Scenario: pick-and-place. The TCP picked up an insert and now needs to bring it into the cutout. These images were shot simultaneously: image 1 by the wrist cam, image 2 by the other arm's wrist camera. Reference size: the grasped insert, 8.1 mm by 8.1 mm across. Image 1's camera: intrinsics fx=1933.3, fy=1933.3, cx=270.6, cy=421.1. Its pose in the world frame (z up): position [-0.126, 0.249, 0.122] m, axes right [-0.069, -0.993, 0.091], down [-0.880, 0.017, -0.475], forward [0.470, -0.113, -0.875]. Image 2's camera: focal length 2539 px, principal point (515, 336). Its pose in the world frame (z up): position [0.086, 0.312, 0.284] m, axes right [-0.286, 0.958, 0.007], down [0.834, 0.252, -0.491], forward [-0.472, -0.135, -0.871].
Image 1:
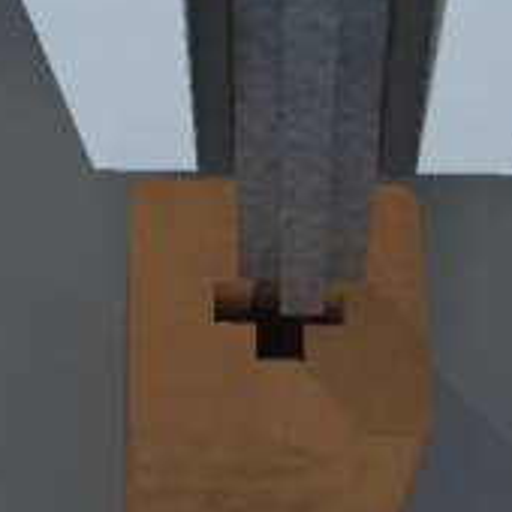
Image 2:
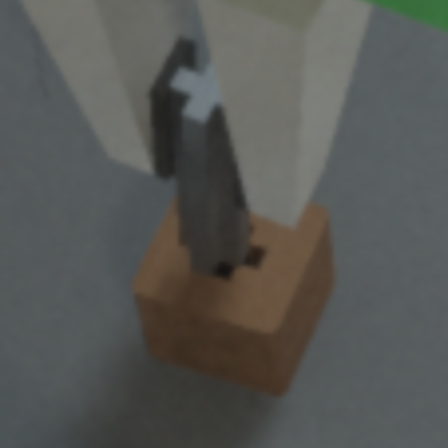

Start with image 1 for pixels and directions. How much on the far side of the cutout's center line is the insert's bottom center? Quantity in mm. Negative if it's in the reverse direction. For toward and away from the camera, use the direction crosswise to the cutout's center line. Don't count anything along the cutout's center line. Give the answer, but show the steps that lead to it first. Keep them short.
Image 1: bottom at (301, 261), cutout at (279, 303)
Image 2: bottom at (214, 247), cutout at (231, 249)
Let g be the gap along the axis, d the offset away from image 1's camera, and s the offset to the right in image 1
s ≈ 0.9 mm
In image 1 it looks 2.9 mm out along the axis: 0.54 g + 0.84 d - 0.01 s = 2.9
In image 2 it looks 0.6 mm out along the axis: 0.53 g - 0.64 d + 0.56 s = 0.6
Solving: g = 2.5 mm, d = 1.9 mm
Final answer: 1.9
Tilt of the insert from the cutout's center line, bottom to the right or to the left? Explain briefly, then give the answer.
Bottom at (301, 261)
20 mm back along its center line: (307, 60)
If it were straight, that would be at (339, 62)
The difference has a component of 31.4 px to the left
At about 18.16 px/mm, that's 31.4 / 18.16 = 1.7 mm
Its top leans asin(1.7 / 20) = 5° that way, so its bottom points to the right
Final answer: right
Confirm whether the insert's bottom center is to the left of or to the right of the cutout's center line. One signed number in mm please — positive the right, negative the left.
0.9
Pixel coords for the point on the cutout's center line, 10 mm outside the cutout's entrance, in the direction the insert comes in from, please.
(294, 215)
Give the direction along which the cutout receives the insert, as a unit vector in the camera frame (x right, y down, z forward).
[-0.09, 0.47, 0.88]
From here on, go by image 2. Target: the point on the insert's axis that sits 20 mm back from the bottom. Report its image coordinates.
(211, 162)
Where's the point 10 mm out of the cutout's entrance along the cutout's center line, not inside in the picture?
(223, 205)
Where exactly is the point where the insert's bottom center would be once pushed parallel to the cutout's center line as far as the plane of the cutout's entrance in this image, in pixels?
(216, 257)
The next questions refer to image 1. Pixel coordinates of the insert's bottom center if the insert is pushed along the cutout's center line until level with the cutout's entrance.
(297, 281)
